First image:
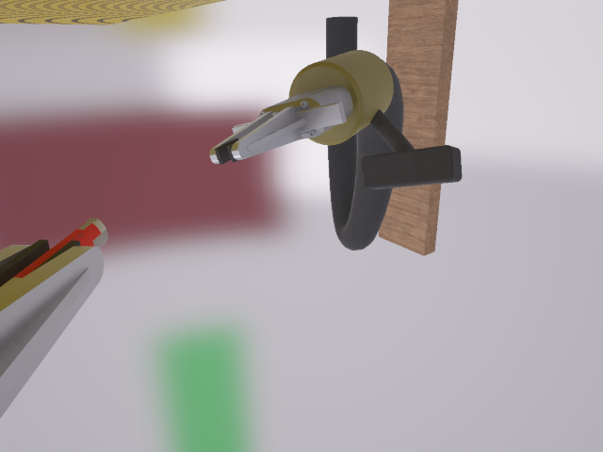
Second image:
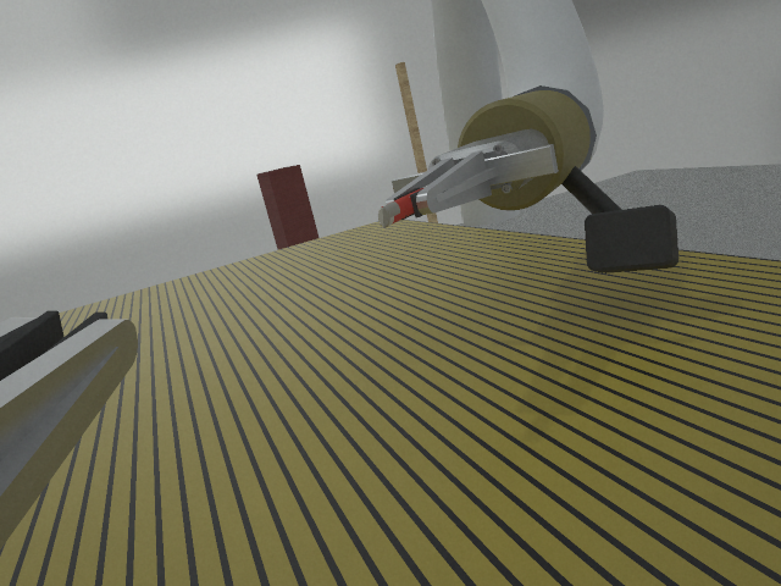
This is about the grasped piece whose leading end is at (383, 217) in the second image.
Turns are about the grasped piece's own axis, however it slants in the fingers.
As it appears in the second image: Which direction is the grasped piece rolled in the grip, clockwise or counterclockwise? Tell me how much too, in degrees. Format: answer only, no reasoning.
12.6° clockwise
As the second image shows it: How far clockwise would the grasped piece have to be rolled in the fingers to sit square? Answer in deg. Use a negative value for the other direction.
-12.6
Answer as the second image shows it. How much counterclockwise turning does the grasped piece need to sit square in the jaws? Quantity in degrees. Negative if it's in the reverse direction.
12.6
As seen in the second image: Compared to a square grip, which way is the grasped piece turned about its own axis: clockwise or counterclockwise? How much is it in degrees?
12.6° clockwise
